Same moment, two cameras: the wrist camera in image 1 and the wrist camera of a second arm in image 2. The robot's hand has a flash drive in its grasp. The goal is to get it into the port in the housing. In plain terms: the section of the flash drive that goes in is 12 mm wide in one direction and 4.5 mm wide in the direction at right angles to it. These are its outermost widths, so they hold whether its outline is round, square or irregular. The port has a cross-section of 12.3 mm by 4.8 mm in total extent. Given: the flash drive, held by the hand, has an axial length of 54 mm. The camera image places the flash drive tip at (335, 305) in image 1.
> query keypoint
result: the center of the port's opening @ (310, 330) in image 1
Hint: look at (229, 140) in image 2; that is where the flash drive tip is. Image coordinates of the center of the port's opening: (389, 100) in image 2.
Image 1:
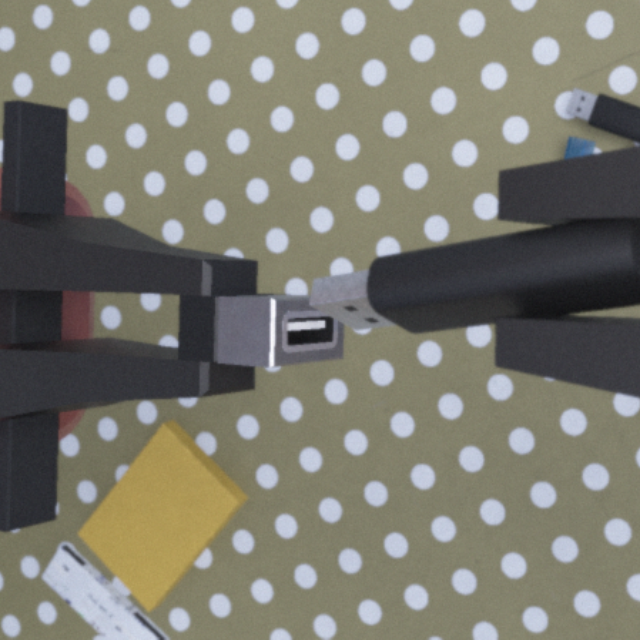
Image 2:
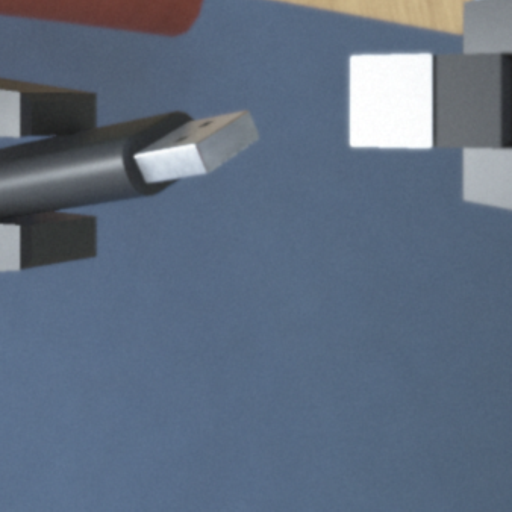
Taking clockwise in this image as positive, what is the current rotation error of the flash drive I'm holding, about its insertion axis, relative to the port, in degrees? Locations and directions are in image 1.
+22°
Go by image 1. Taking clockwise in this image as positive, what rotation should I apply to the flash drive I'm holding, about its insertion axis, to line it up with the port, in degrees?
-22°
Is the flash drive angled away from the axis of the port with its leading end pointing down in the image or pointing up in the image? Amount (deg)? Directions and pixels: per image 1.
Down, 9 degrees
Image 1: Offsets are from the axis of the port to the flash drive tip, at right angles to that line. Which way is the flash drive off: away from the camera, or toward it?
toward
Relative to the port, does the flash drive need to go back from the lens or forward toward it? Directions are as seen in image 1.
Back from the lens, 14.4 mm.
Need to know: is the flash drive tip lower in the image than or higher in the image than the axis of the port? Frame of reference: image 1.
Higher
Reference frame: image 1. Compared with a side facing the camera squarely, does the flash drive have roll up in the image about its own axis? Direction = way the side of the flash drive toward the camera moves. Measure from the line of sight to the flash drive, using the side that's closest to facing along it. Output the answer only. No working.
Yes
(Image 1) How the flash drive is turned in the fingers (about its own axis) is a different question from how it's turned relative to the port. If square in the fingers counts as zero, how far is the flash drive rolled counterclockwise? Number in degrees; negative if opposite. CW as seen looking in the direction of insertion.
-22
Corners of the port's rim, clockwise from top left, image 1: (287, 318), (333, 316), (332, 341), (286, 346)
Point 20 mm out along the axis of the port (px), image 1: (400, 336)
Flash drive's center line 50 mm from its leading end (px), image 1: (625, 261)
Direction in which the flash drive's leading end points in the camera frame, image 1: [-0.88, 0.14, 0.46]
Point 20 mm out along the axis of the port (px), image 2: (281, 100)
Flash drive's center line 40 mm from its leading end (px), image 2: (42, 174)
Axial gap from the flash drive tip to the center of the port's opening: 17.2 mm
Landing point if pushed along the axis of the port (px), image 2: (329, 143)
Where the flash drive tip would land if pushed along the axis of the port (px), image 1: (255, 301)
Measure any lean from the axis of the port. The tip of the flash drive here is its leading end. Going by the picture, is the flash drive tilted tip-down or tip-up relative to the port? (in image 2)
tip-up
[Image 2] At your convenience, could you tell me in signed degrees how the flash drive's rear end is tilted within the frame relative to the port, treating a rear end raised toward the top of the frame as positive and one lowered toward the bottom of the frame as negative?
-9°
